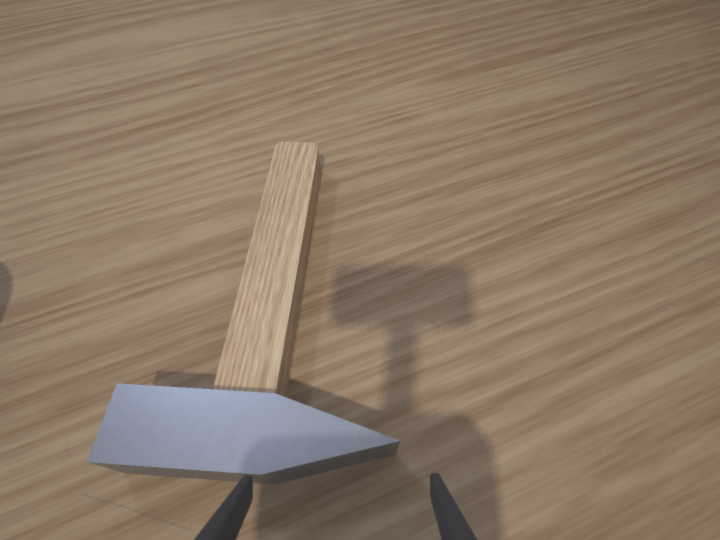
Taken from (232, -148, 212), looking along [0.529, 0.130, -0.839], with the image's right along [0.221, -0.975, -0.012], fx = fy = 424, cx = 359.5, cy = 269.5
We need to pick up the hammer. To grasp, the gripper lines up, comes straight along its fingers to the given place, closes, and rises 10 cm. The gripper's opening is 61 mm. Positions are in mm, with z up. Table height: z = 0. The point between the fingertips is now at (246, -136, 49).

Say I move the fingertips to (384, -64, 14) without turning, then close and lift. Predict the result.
It swings in the fingers, since they grip too far from its center of mass.

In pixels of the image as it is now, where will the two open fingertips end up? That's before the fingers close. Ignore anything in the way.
(235, 217) and (335, 215)
